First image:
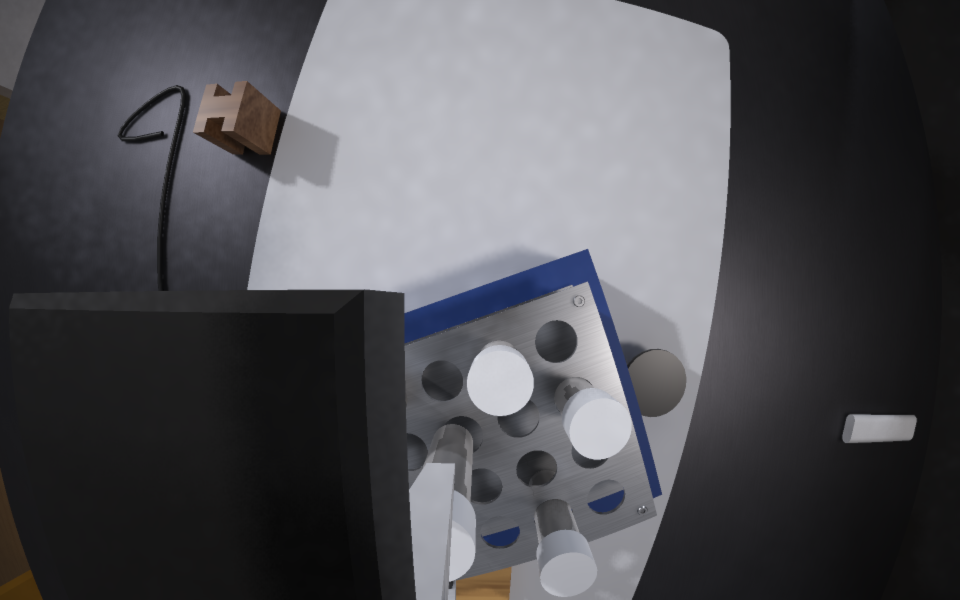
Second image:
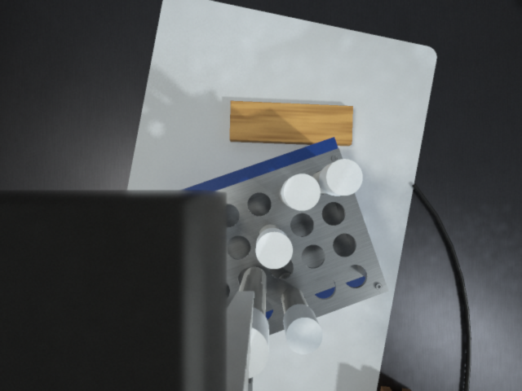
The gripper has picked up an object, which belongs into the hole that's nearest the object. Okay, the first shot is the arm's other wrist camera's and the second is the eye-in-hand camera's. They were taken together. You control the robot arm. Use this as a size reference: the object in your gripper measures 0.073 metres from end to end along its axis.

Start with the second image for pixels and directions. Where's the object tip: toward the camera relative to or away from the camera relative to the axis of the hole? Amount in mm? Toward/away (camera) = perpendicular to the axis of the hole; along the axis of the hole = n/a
toward, 2 mm
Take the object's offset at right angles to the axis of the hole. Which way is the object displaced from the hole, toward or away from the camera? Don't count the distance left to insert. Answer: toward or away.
toward
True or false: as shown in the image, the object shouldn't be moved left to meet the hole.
False
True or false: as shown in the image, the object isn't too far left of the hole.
True
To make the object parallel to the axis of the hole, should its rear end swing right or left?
right
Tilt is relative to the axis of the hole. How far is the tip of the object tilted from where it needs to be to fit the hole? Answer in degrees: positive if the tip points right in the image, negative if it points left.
+2.0°
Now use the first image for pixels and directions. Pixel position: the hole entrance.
[462, 436]
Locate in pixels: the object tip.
[452, 442]
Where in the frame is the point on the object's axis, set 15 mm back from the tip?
[450, 456]
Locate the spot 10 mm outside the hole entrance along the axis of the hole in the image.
[460, 444]
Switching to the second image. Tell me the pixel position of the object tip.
[254, 278]
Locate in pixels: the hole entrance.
[249, 279]
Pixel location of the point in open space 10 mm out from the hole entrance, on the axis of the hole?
[249, 285]
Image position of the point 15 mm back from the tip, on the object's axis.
[253, 286]
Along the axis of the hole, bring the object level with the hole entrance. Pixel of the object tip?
[254, 276]
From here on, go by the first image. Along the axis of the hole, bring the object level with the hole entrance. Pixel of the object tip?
[453, 440]
